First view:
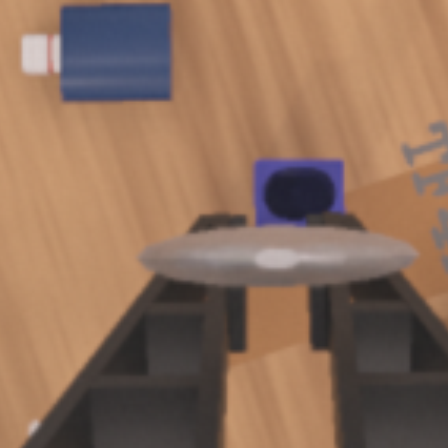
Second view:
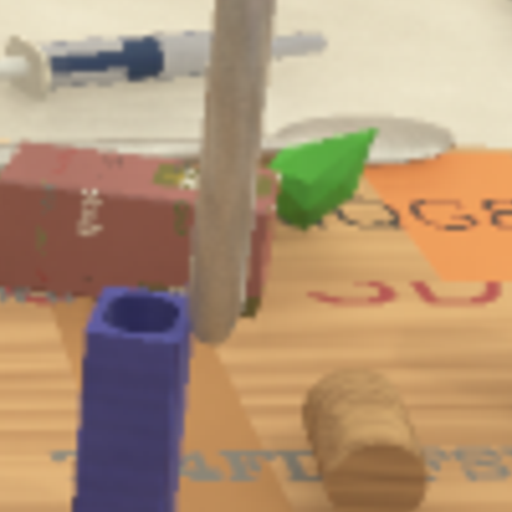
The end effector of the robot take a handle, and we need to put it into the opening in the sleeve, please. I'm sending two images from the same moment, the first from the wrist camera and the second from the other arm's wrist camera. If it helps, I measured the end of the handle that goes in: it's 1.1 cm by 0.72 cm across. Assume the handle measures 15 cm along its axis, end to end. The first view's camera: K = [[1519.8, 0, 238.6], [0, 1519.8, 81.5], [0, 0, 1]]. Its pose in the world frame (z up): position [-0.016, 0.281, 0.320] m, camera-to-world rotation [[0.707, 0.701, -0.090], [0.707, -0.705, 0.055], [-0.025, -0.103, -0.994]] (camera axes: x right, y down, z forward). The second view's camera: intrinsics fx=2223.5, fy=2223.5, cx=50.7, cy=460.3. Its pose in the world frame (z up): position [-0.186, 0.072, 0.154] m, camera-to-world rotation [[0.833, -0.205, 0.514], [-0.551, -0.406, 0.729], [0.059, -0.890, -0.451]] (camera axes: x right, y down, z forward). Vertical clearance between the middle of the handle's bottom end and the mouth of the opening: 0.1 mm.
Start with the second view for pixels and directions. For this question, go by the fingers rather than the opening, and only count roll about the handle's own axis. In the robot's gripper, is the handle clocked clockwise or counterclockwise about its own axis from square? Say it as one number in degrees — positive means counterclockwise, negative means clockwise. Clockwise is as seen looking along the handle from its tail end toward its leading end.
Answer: 0
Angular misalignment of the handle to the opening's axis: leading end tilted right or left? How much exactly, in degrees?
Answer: 0°
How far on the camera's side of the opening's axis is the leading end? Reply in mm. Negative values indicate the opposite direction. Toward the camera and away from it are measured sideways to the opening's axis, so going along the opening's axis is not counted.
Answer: 5
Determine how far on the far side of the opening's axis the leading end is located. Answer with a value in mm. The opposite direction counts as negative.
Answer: -5
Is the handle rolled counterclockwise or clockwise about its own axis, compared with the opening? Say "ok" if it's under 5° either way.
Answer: ok
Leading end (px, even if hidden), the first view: (277, 248)
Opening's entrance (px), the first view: (299, 193)
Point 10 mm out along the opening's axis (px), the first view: (300, 192)
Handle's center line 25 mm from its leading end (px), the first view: (277, 249)
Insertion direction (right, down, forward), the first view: [0.02, 0.10, 0.99]
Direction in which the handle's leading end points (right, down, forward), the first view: [0.02, 0.10, 0.99]
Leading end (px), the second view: (212, 334)
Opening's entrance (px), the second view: (141, 313)
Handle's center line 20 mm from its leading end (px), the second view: (226, 190)
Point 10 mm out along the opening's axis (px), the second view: (147, 243)
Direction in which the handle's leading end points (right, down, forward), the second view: [-0.06, 0.89, 0.45]
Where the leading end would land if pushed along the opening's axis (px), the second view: (212, 335)
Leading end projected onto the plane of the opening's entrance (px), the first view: (277, 248)
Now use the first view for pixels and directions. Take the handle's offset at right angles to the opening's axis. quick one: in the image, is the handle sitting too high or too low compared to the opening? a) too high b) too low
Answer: b
